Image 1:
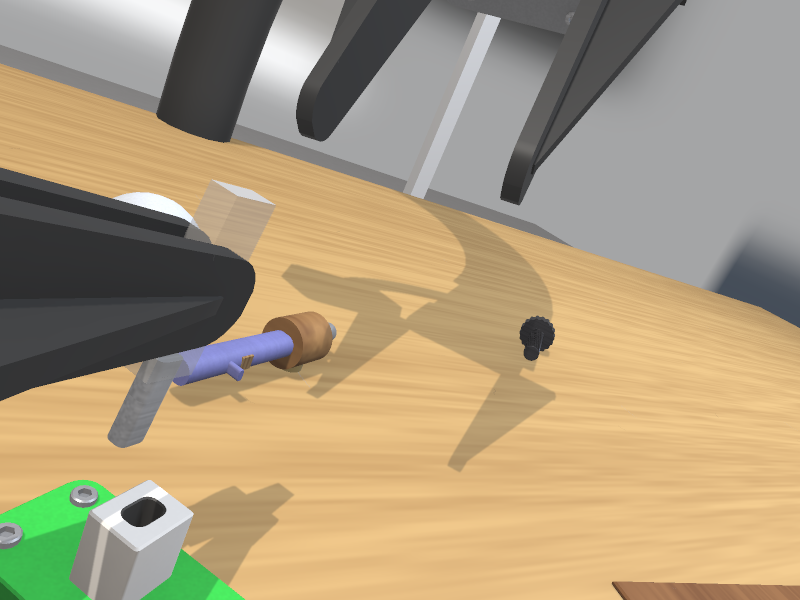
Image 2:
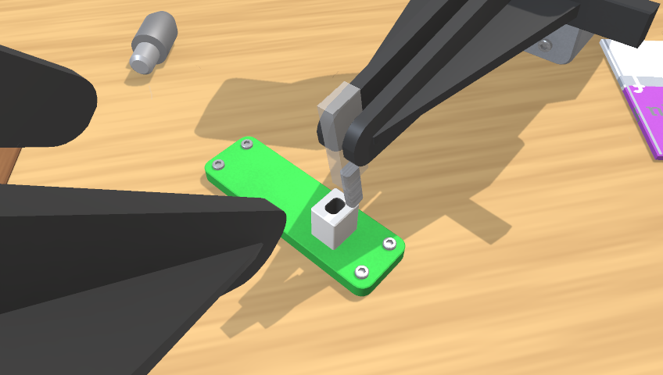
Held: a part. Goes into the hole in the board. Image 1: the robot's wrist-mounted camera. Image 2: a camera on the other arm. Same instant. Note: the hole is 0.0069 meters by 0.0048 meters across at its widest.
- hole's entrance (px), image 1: (143, 511)
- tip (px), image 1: (124, 438)
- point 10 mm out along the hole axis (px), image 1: (159, 464)
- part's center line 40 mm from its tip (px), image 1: (226, 231)
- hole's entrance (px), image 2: (335, 205)
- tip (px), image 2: (354, 200)
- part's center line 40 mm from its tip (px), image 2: (341, 115)
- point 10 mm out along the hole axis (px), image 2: (335, 187)
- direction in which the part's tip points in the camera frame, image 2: [0.13, 0.59, 0.80]
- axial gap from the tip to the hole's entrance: 9.9 mm
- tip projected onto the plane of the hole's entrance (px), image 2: (352, 218)
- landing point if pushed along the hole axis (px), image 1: (110, 484)
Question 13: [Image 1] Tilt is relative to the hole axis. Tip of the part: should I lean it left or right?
Right.
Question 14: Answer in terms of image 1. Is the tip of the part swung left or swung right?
It's swung left.
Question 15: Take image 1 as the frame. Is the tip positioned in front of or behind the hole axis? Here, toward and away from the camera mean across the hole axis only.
behind
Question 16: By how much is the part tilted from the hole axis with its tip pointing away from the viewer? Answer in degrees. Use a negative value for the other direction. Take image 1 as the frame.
-4.8
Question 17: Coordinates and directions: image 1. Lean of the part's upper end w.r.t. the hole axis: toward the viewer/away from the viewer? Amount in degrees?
away, 4.8°
